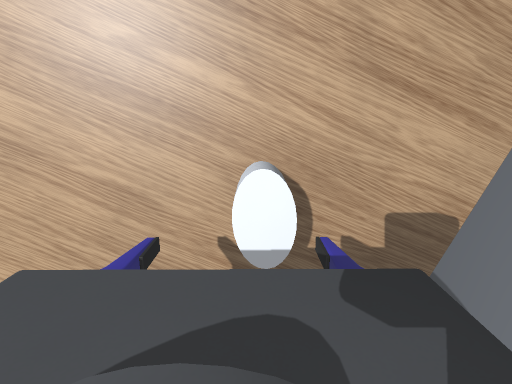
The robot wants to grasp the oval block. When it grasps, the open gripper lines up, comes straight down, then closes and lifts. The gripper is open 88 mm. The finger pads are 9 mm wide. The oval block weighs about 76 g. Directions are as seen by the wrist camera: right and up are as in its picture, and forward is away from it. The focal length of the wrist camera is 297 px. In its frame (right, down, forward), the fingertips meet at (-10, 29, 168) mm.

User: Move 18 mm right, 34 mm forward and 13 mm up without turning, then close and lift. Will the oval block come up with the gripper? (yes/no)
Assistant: yes
